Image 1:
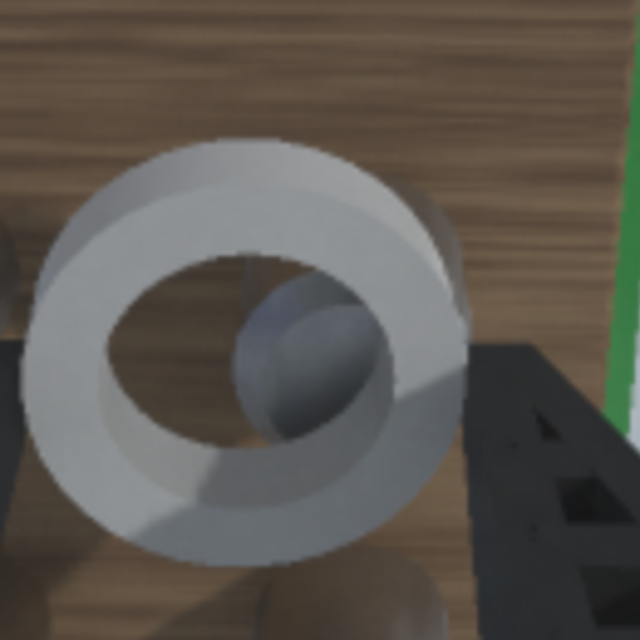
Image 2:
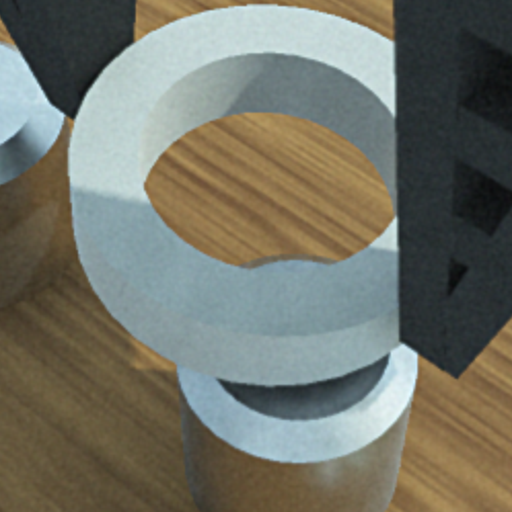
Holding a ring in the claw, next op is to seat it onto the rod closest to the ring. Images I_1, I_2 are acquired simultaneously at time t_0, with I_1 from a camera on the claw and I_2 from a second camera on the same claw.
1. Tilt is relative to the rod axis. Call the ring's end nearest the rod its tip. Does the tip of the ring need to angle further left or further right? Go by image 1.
Further right
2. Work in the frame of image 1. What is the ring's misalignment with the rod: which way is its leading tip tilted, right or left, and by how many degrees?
Left, 5 degrees
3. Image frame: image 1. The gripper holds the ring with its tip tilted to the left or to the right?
The tip is tilted to the left.
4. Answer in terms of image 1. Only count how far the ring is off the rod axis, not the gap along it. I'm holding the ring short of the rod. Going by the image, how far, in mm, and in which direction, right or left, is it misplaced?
7.6 mm, left
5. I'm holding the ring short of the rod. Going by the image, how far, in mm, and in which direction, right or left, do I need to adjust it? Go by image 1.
7.6 mm, right
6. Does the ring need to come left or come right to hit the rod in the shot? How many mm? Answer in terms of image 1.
Right, 7.6 mm
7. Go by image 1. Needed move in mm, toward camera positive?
-5.2 mm
